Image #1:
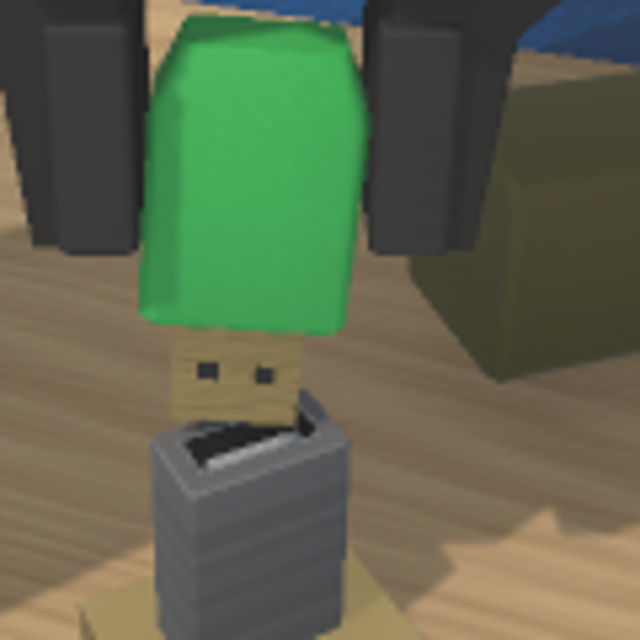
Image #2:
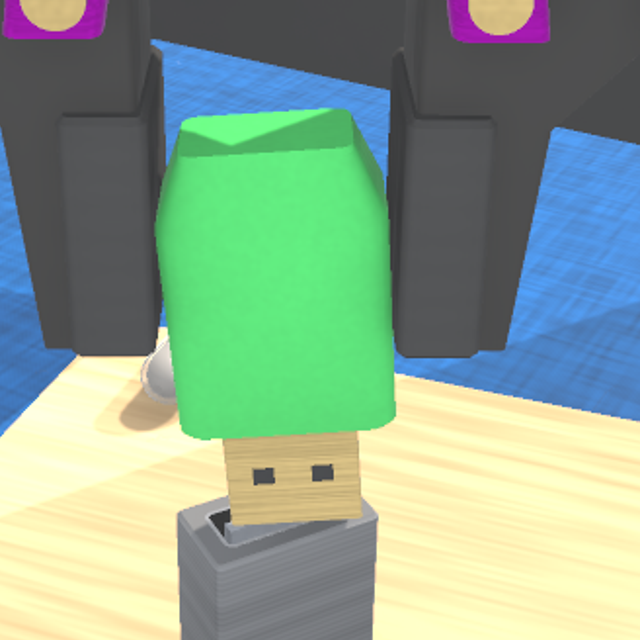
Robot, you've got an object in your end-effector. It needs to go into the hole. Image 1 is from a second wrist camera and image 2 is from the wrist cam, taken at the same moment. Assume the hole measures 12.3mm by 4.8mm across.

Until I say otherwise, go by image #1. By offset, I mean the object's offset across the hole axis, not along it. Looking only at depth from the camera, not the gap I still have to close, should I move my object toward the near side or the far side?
Toward the near side.
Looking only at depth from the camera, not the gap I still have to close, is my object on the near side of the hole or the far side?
It's on the far side.
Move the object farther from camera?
No
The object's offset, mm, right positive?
-2 mm
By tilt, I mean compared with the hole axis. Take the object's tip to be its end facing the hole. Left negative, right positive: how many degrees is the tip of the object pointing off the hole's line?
-4°
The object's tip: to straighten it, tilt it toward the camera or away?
Away, by 2°.
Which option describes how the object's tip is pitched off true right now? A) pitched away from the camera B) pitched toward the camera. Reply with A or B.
B
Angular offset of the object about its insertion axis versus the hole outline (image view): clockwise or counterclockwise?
clockwise
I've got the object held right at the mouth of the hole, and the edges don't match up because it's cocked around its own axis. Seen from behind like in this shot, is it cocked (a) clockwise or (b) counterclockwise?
a
